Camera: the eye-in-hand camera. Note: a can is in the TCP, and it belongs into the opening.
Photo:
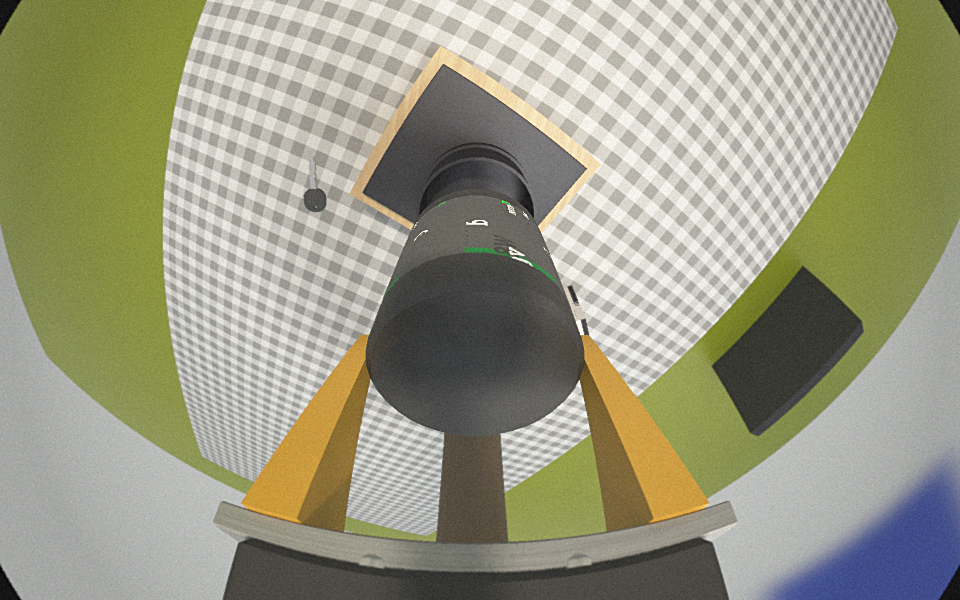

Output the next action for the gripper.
It's lined up and straight, so push it straight in.
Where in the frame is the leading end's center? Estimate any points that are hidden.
[475, 252]
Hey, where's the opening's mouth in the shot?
[476, 216]
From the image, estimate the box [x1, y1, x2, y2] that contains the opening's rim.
[419, 160, 534, 266]
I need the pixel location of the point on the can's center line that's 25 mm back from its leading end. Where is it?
[475, 280]
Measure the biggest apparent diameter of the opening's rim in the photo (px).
115 px
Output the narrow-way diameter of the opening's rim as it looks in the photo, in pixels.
106 px
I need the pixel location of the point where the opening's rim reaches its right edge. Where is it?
[533, 217]
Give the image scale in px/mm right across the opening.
1.7
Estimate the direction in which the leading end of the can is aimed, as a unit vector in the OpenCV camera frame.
[-0.01, -0.57, 0.82]
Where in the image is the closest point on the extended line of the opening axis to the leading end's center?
[476, 256]
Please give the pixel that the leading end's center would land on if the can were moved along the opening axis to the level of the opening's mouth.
[475, 214]
